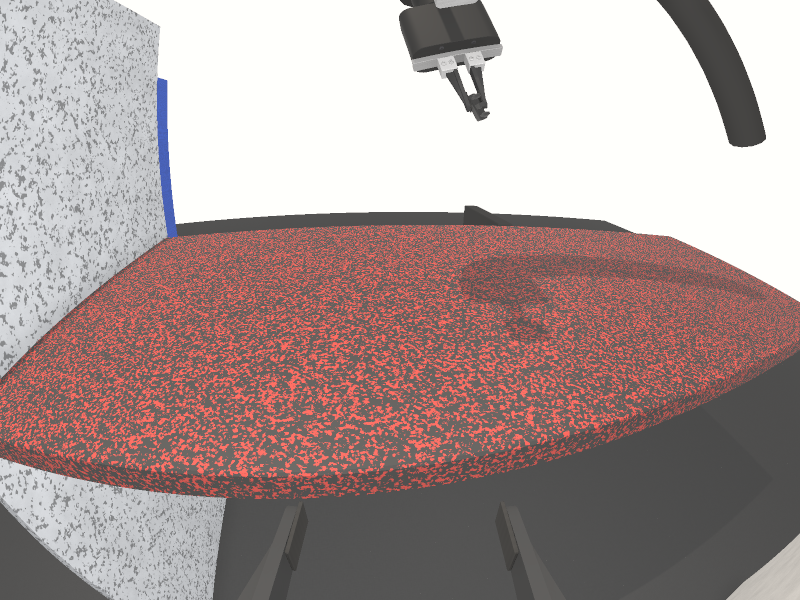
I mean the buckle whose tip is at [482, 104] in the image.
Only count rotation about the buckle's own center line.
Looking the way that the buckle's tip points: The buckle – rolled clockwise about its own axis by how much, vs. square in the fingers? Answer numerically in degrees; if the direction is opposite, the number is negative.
13
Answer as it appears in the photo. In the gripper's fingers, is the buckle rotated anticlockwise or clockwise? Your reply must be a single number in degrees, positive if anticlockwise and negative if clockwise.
13
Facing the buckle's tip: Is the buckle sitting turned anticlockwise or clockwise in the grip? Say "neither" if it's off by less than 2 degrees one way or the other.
Anticlockwise
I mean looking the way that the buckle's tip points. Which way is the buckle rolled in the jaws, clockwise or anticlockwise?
Clockwise
